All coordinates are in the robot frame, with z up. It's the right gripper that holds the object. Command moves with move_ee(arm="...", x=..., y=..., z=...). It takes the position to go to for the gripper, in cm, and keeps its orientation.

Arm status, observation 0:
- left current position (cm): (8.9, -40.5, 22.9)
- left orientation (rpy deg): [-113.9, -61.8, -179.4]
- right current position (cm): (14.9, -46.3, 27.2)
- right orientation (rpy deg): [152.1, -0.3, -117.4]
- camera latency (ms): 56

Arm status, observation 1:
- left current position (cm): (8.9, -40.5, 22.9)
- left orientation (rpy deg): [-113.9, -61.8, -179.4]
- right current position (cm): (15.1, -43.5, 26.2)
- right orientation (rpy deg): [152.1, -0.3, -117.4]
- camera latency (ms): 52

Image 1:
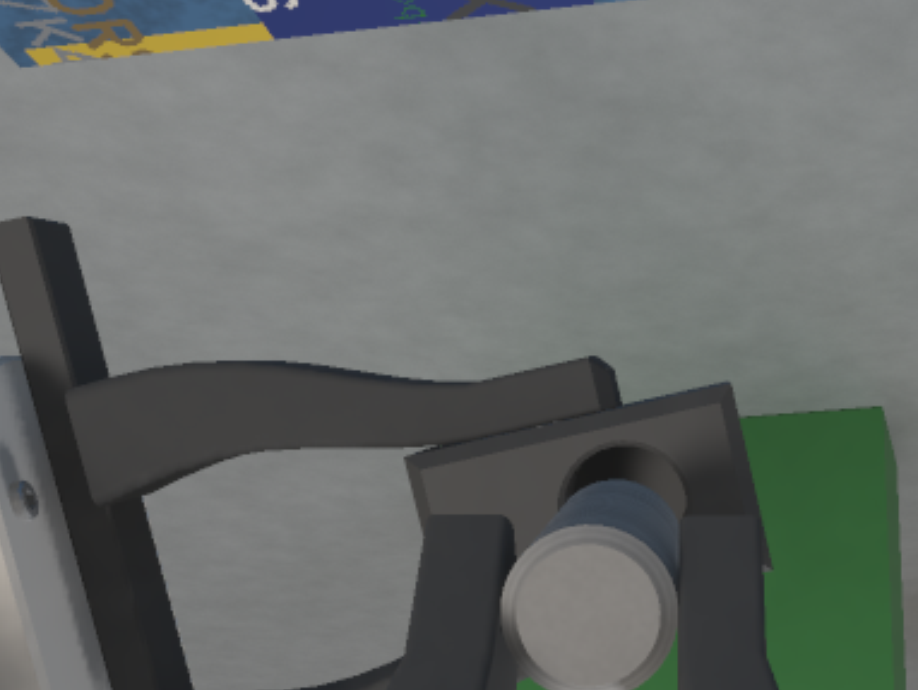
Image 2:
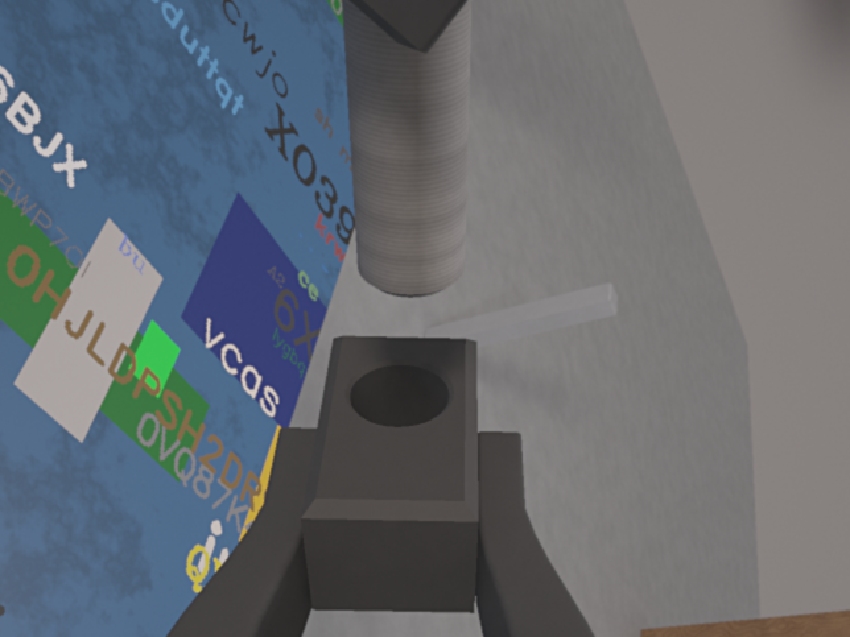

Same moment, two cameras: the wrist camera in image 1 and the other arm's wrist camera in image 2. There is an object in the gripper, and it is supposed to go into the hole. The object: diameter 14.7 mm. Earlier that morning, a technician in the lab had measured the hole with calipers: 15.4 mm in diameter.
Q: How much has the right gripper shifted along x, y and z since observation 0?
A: (0.2, 2.8, -1.0)

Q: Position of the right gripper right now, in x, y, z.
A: (15.1, -43.5, 26.2)
